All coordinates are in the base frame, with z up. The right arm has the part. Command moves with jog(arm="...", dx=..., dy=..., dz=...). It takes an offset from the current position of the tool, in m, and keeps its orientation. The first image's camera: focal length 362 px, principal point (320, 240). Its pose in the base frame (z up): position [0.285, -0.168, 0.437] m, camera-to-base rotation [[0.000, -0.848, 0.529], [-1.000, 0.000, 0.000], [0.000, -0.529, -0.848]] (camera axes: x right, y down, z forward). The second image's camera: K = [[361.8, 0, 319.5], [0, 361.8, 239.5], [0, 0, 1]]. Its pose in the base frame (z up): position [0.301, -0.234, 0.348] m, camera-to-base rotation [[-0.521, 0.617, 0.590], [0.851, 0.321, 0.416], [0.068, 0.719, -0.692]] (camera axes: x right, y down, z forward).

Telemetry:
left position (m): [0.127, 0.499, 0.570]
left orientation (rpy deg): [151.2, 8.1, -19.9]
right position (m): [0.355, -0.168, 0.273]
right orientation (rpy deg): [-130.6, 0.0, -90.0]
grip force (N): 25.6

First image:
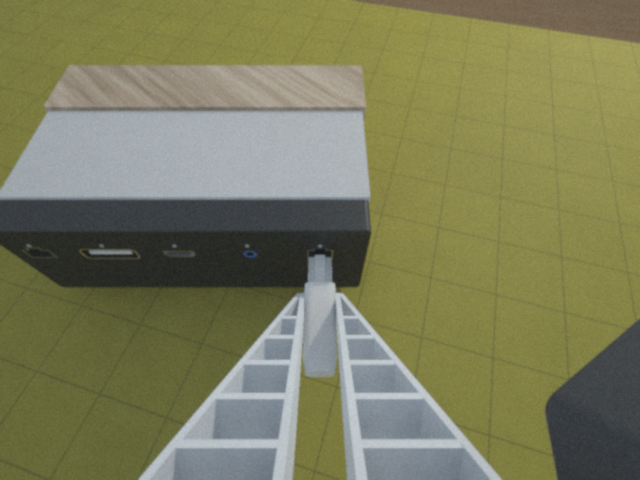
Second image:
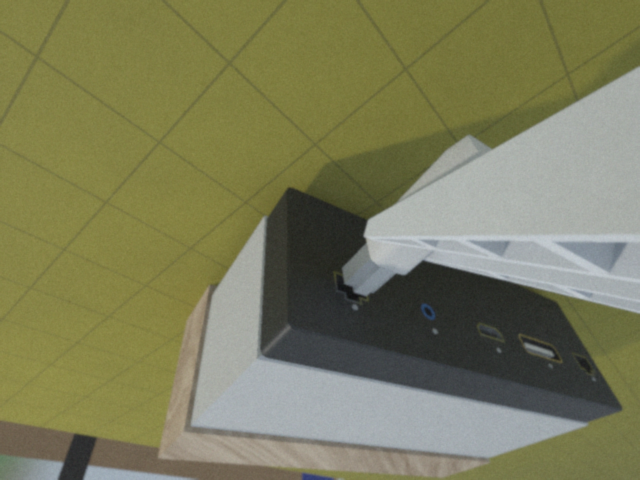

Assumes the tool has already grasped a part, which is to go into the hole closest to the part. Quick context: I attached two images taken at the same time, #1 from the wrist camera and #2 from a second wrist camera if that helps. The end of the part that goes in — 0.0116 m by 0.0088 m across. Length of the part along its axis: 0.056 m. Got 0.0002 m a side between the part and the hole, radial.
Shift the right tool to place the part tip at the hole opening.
jog(arm="right", dx=0.004, dy=0.000, dz=0.000)

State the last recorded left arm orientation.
[151.2, 8.1, -19.9]

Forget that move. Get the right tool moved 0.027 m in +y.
jog(arm="right", dx=0.000, dy=0.027, dz=0.000)
